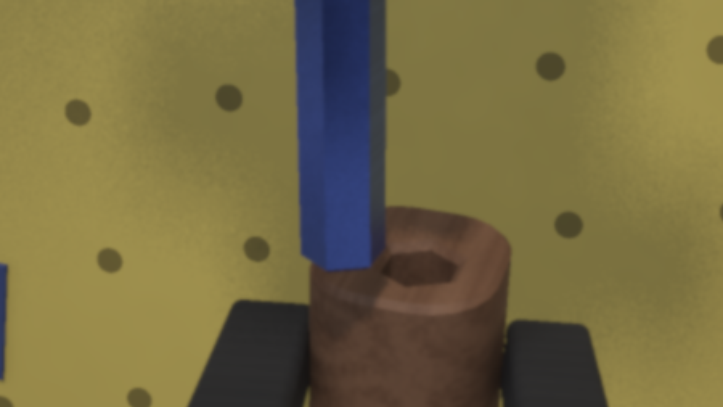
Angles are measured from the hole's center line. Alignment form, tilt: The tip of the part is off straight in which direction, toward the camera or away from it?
The tip is off straight by 2° toward the camera.
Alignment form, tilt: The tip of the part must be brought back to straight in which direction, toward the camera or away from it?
The tip must be brought back 2° away from the camera.
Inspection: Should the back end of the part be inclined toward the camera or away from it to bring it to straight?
The back end should be inclined 2° toward the camera.
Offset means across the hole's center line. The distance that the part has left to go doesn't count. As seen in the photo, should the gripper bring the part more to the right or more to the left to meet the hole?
It should bring it more to the right.
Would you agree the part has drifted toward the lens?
Yes
